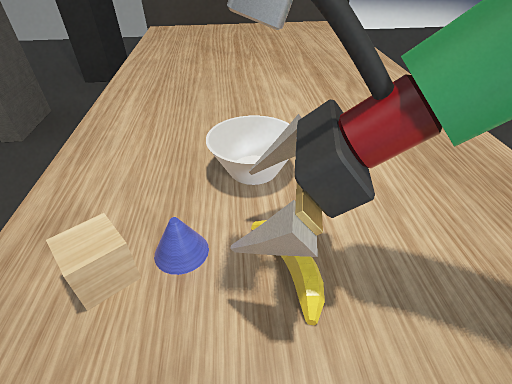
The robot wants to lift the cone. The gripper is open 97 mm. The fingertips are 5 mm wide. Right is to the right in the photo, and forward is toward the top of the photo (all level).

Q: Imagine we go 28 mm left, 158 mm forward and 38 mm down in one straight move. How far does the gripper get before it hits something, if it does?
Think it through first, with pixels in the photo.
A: Path of the gripper's tip: (242, 205) to (226, 148)
Height above the table: 69 mm to 31 mm
After 145 mm, a finger hits the bowl at (236, 134).
Answer: About 145 mm
